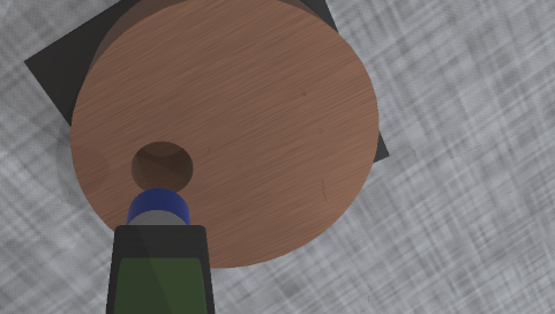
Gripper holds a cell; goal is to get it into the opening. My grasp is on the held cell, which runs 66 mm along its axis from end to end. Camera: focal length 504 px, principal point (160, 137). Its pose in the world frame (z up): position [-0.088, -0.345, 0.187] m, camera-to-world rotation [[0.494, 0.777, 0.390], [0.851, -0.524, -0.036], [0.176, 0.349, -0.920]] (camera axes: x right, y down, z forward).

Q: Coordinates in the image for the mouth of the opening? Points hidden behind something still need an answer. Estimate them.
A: (162, 169)

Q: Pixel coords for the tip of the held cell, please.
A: (158, 216)

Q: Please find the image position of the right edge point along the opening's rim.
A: (193, 169)

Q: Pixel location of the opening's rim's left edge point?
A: (130, 168)

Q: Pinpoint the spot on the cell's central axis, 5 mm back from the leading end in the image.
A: (158, 224)

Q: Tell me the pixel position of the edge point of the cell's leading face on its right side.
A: (189, 216)

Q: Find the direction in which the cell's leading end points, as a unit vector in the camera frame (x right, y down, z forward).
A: [0.02, -0.31, 0.95]

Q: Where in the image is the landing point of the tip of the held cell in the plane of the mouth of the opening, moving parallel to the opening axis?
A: (159, 177)

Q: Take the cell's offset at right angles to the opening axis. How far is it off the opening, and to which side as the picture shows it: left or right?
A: 0.8 mm to the left

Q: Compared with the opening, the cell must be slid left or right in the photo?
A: Right

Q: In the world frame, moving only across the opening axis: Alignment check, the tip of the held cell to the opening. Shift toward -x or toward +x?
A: -x

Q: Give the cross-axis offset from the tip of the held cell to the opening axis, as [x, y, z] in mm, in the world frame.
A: [-2.3, 2.2, 0.5]

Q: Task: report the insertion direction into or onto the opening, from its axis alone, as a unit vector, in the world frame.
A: [0.00, 0.21, -0.98]

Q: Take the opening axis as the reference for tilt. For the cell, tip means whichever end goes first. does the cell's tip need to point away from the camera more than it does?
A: no

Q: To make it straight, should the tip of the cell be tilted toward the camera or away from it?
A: The tip should be tilted 9° toward the camera.

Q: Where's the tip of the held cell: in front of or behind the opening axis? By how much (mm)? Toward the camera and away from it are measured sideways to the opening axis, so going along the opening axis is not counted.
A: Behind, 3.1 mm

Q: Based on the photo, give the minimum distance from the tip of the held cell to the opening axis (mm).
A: 3.2 mm
